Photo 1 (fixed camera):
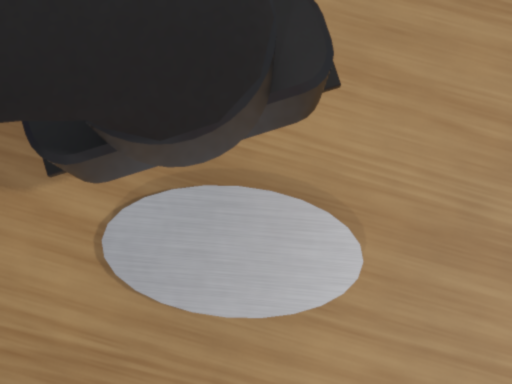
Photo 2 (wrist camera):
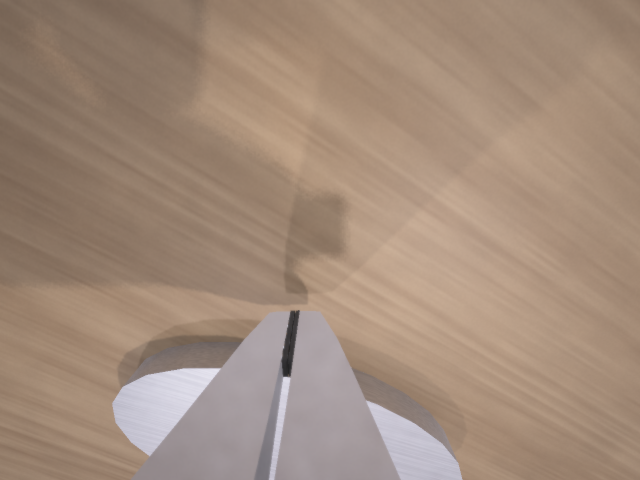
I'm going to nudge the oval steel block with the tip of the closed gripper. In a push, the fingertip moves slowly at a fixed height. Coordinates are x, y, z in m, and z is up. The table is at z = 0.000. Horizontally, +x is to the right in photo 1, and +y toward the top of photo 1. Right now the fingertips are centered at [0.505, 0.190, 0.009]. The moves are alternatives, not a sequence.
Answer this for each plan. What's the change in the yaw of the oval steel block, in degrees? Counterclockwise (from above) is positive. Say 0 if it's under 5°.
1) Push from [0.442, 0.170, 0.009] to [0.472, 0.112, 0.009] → 25
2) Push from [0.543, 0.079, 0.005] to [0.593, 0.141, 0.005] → 23
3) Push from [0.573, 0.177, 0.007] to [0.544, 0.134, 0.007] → -13
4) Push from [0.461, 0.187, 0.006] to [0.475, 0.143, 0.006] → 10
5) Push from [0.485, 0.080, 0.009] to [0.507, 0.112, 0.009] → 0
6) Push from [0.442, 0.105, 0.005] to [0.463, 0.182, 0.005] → -34
